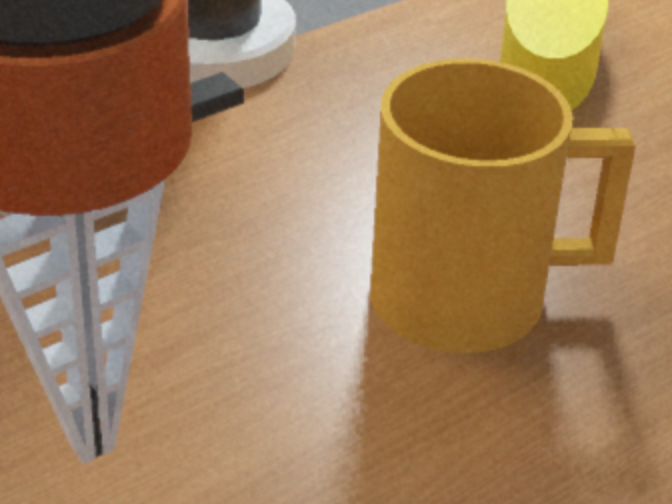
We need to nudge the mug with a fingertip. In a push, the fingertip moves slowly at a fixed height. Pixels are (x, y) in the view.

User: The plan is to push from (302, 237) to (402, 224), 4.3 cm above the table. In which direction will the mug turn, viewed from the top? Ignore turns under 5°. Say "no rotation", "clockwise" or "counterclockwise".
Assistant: no rotation
